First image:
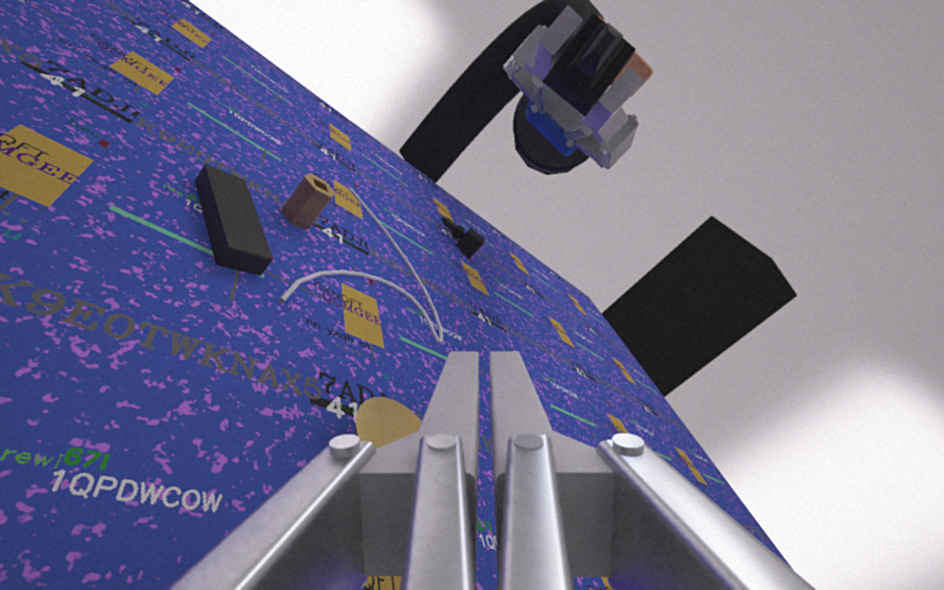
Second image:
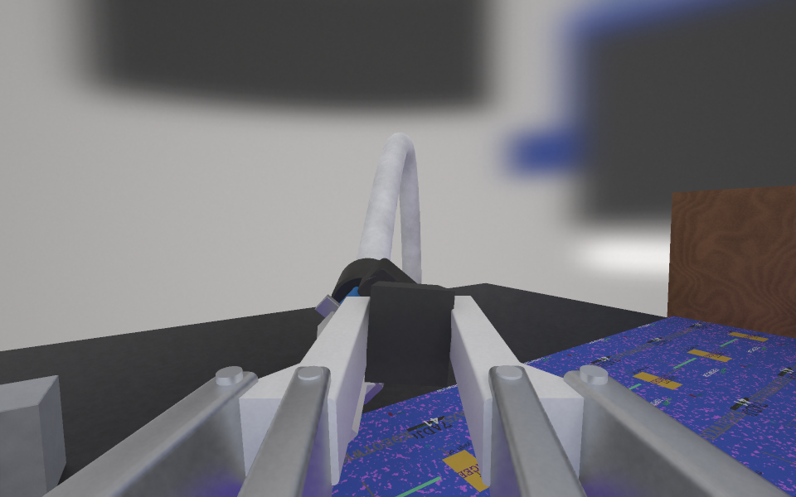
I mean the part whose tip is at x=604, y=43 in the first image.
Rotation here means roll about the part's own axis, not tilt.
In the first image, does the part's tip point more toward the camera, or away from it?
Toward

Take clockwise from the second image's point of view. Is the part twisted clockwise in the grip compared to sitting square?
Yes

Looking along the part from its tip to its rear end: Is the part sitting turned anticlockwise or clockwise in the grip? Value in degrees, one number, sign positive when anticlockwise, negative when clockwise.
5.1

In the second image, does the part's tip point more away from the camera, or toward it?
Away

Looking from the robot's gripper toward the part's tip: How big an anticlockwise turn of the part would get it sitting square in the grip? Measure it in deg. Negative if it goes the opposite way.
5.1
